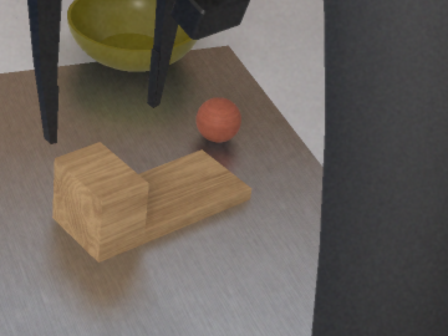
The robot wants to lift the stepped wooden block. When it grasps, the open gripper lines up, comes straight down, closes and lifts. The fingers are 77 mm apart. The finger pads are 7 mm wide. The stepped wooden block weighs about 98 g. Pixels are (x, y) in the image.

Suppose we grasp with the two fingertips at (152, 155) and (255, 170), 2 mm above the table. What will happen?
It slips out as the fingers close.
